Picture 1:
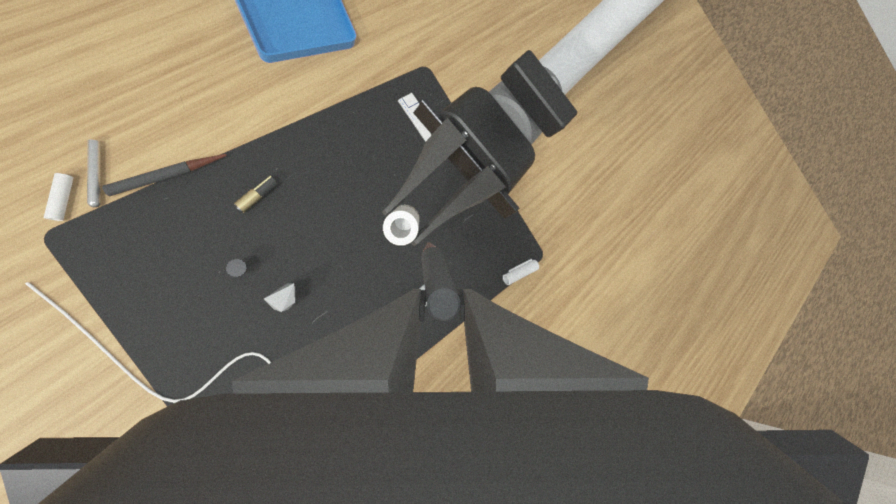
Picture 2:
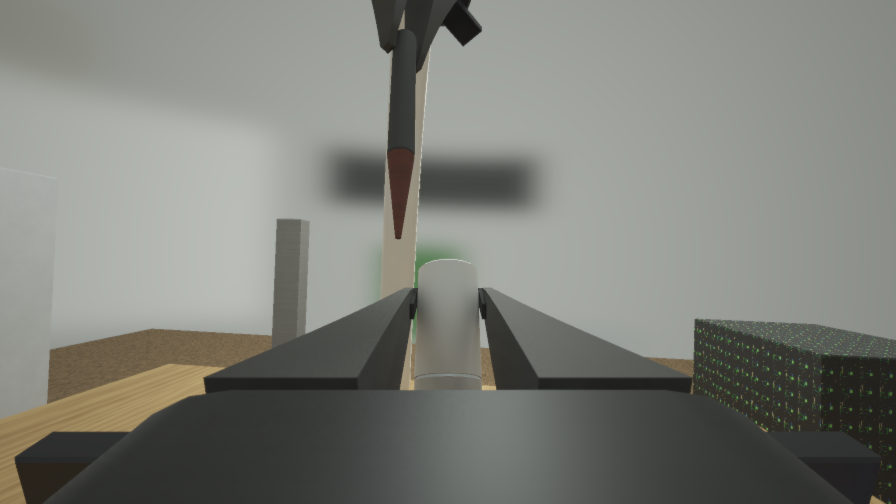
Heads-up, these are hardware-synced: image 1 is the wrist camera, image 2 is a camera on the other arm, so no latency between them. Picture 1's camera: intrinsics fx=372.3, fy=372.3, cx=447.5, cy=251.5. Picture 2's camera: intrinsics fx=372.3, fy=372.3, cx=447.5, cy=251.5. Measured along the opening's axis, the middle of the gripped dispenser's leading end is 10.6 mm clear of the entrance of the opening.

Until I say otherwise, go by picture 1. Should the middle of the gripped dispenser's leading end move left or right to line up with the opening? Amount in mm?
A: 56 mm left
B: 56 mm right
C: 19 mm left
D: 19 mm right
C
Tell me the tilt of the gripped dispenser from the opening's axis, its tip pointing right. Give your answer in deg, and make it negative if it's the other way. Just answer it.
-2
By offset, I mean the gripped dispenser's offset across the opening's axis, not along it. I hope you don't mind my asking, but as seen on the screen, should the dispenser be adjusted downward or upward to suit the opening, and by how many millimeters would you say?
Upward, 9 mm
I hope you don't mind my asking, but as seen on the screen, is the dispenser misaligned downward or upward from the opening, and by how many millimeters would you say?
Downward, 9 mm
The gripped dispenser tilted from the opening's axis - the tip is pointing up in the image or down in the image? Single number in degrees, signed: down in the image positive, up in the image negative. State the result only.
0
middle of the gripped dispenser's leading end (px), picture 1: (428, 244)
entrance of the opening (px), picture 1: (400, 228)
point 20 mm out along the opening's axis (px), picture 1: (398, 232)
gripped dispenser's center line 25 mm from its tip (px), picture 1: (430, 251)
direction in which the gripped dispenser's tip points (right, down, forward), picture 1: [-0.09, -0.20, 0.97]
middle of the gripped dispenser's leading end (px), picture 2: (398, 238)
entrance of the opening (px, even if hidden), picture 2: (447, 271)
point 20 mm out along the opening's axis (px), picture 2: (447, 227)
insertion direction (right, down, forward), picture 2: [0.00, 0.89, -0.45]
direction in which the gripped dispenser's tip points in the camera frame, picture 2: [0.03, 0.90, -0.43]
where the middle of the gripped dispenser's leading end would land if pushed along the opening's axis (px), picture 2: (396, 262)
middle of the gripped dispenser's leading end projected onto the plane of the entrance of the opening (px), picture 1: (428, 241)
